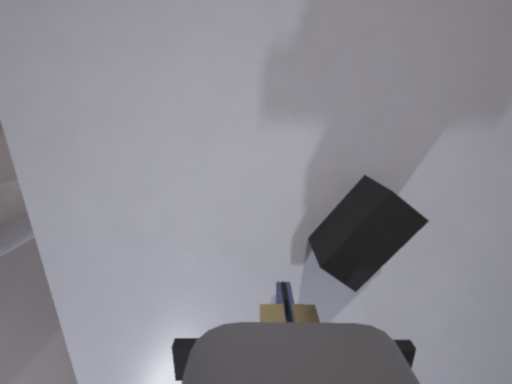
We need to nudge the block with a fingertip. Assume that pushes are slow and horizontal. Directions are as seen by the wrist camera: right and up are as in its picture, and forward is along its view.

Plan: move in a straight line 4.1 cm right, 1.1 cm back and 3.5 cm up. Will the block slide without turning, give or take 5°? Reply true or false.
false

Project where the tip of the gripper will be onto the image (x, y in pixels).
[350, 245]

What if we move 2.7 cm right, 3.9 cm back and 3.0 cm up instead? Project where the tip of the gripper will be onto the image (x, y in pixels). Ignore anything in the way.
[344, 265]

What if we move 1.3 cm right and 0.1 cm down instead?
[301, 296]

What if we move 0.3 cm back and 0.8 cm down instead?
[283, 309]

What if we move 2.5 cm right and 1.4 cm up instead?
[321, 272]
